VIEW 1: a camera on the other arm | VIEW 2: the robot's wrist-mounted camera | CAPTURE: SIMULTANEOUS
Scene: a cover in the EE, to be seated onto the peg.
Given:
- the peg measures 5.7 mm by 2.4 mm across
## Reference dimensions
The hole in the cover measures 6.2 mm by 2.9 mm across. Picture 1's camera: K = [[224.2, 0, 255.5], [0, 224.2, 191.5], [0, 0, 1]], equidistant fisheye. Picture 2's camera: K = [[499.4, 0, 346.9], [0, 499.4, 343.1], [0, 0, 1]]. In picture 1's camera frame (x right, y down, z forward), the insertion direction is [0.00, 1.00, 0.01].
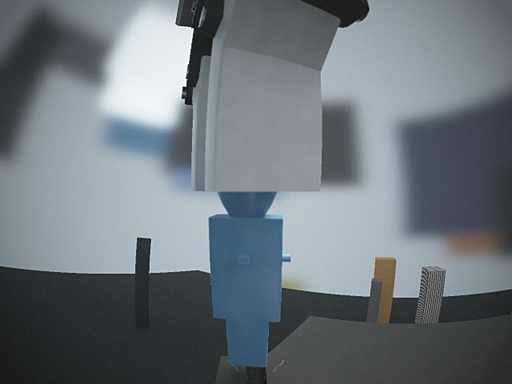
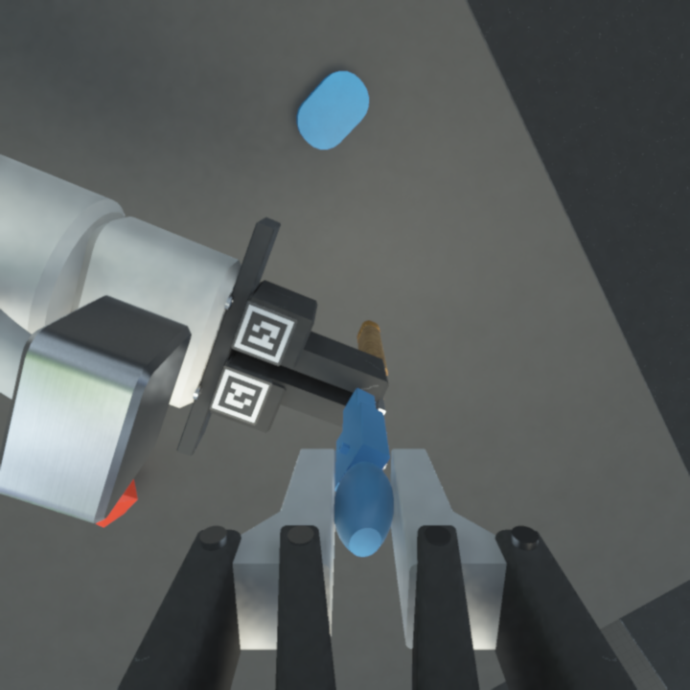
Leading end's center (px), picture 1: (248, 359)
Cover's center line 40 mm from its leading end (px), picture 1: (247, 219)
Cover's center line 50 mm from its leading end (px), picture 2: (363, 496)
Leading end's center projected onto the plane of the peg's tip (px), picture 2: (358, 403)

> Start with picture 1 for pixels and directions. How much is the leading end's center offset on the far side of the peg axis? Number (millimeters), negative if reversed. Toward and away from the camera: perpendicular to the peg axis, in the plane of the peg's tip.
-8

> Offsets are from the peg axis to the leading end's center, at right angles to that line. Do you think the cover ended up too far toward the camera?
Yes

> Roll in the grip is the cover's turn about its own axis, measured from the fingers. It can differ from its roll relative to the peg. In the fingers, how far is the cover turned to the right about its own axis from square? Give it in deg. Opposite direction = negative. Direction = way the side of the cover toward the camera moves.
-28

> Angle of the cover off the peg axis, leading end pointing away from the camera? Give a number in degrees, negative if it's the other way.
0

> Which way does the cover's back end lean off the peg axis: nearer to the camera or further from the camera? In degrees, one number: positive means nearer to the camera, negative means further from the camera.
0
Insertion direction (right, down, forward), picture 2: [0.00, -0.33, 0.94]
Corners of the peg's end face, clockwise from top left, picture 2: (379, 408), (385, 411), (378, 425), (372, 422)
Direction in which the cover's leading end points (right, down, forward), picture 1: [0.00, 1.00, 0.01]
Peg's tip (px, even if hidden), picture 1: (255, 342)
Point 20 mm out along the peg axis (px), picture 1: (255, 286)
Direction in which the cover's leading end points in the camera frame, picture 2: [0.00, -0.33, 0.94]
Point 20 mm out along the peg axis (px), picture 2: (382, 448)
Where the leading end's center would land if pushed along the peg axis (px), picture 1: (248, 359)
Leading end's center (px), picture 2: (358, 403)
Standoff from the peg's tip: 0 mm

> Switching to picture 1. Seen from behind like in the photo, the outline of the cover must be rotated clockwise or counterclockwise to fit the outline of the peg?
counterclockwise
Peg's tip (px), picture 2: (378, 417)

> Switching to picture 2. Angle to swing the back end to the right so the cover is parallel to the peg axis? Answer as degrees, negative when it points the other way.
0
